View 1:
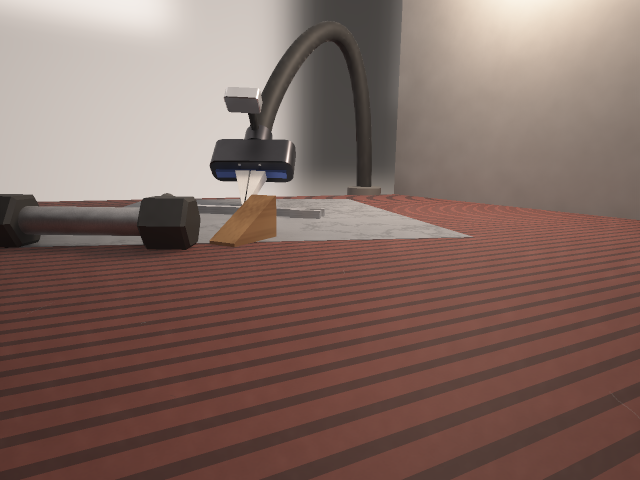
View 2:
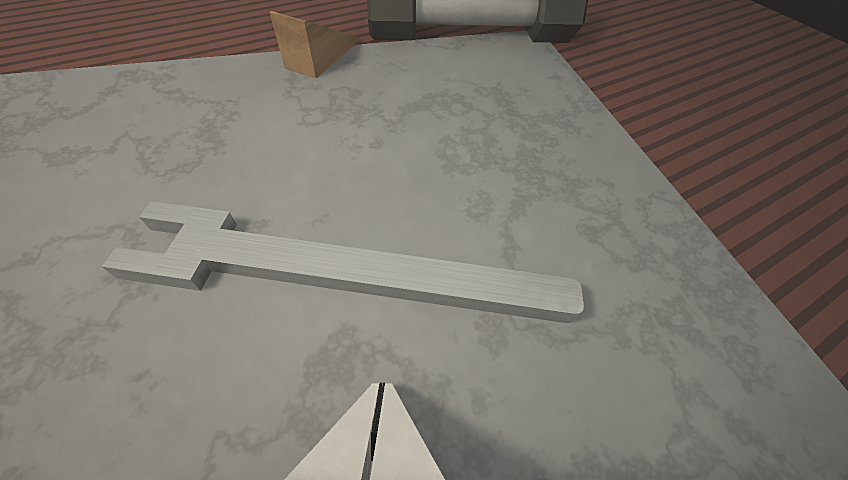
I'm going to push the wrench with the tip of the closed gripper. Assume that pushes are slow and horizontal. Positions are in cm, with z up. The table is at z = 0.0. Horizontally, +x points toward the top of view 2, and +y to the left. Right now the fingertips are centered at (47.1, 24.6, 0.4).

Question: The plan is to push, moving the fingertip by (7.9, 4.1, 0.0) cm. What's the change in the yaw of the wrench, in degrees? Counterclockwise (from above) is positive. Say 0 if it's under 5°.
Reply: 0

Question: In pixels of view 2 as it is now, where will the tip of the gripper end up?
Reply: (313, 232)

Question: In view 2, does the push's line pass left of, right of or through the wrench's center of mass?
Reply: Through it

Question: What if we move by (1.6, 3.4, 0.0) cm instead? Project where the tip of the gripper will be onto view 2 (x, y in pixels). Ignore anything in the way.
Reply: (303, 353)

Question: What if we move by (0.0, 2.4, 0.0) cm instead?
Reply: (320, 393)
